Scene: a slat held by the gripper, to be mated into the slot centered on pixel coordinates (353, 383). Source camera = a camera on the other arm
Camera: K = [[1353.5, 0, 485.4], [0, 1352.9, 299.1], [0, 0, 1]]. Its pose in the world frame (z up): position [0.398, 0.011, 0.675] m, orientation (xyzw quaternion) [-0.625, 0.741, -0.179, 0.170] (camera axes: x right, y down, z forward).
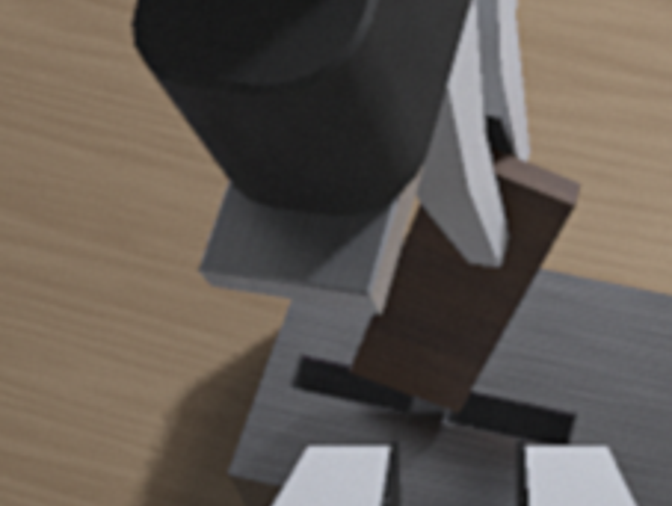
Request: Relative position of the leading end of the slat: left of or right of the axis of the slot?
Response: right
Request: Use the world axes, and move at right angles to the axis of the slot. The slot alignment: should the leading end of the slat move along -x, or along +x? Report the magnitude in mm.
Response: 5 mm +x
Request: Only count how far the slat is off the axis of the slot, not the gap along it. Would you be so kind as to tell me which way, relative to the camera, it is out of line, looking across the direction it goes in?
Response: Toward the camera
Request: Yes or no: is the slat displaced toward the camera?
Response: Yes
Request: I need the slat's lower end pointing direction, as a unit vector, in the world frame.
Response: [-0.10, 0.36, -0.93]
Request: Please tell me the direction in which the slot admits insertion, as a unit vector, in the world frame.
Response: [0.00, 0.00, -1.00]
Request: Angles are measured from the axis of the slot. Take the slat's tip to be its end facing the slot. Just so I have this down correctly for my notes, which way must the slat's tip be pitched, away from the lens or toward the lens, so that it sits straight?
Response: Away
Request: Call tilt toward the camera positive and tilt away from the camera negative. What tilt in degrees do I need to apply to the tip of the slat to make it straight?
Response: -4°
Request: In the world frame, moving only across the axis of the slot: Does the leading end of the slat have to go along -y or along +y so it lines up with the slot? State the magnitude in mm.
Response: 13 mm +y
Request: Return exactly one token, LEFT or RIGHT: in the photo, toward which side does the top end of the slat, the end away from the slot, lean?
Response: RIGHT
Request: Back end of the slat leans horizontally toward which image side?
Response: Right
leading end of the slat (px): (407, 381)
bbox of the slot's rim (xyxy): [290, 356, 417, 412]
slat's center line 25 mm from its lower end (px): (438, 319)
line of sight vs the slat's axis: 37 deg
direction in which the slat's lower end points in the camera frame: [-0.31, 0.58, 0.75]
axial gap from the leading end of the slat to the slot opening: 8 mm
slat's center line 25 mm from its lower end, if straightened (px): (397, 332)
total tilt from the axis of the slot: 22 deg
